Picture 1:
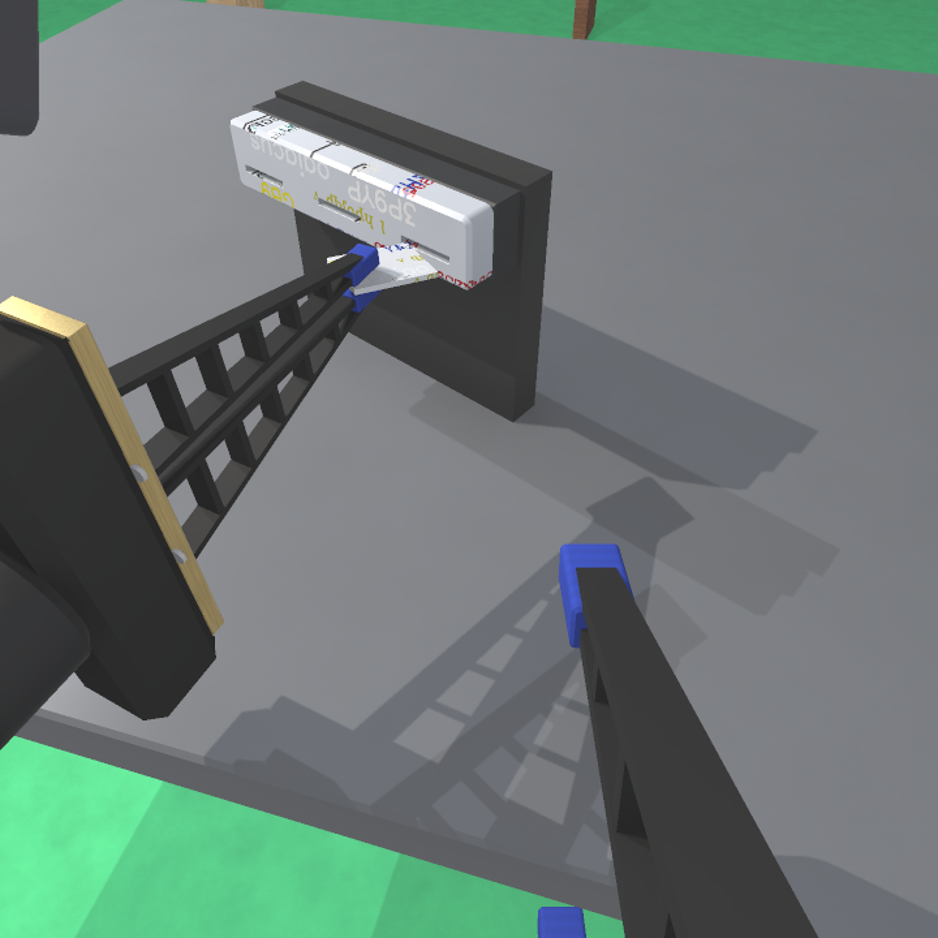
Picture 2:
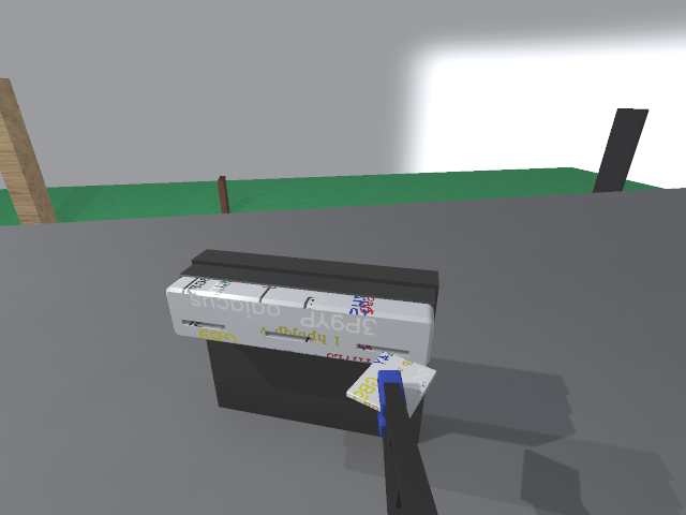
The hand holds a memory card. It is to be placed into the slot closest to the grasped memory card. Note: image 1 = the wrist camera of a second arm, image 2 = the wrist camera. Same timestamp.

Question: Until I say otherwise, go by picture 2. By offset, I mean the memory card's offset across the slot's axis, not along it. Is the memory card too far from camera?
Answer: No
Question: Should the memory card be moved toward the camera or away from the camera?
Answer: away from the camera
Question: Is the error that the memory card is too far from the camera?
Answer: No
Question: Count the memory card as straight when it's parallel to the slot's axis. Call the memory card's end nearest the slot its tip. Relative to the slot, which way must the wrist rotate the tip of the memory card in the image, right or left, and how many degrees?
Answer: Left, 20 degrees
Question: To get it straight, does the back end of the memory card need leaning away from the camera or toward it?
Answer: Away from the camera
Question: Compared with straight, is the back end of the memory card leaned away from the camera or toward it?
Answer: Toward the camera
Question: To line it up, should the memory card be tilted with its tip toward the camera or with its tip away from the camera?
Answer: Tilt it 5° with its tip toward the camera.
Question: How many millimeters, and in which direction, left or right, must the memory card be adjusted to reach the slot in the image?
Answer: 12.4 mm, left
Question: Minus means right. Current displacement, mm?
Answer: -12.4 mm
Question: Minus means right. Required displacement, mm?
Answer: 12.4 mm
